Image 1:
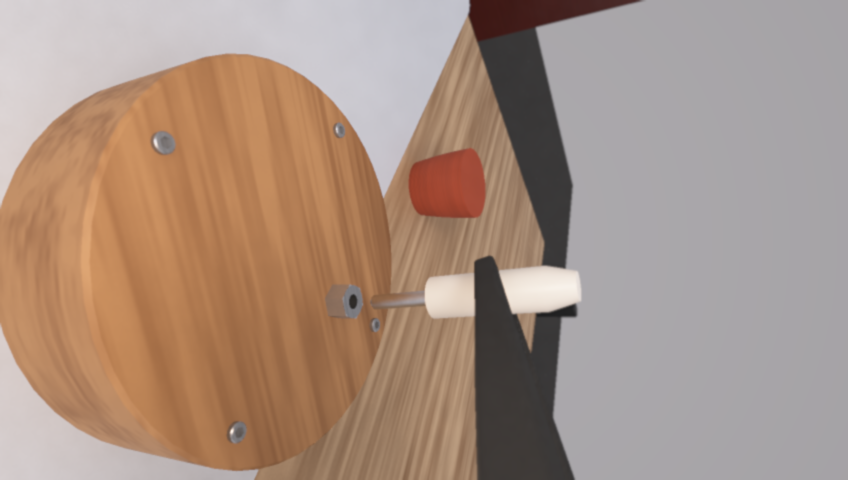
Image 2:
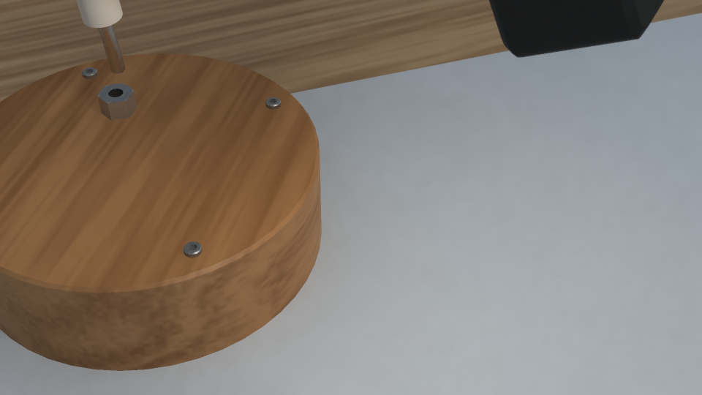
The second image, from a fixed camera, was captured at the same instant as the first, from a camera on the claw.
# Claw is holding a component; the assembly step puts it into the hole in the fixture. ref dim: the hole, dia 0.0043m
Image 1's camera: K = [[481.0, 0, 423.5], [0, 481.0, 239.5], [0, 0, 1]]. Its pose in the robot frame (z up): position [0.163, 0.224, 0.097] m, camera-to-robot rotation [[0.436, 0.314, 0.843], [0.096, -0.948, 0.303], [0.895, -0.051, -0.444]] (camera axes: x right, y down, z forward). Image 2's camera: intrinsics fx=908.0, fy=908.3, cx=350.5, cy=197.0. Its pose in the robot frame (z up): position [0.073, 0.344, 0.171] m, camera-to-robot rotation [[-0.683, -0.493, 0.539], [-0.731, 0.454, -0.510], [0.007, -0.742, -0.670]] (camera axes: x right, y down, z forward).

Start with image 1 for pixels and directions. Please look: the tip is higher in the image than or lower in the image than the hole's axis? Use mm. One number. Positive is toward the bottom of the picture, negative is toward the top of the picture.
0
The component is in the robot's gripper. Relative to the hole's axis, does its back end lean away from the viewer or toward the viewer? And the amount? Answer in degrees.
away, 1.5°
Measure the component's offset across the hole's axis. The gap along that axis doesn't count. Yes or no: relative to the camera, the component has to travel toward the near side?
No
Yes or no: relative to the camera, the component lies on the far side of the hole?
No
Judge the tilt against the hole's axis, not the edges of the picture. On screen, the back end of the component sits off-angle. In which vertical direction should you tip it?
Down
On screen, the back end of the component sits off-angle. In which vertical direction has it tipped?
Up
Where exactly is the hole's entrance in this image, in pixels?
[353, 301]
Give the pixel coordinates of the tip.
[373, 302]
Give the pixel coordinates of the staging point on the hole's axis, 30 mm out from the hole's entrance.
[449, 302]
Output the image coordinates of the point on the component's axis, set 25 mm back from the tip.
[459, 295]
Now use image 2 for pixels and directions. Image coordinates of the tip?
[118, 71]
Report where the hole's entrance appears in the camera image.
[115, 93]
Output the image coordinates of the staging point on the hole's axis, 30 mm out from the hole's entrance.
[96, 0]
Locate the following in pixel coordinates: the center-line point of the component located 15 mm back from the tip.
[105, 26]
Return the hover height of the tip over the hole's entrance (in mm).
9 mm
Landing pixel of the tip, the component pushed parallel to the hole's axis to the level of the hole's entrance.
[123, 96]
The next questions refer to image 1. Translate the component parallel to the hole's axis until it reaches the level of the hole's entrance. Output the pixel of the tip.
[346, 302]
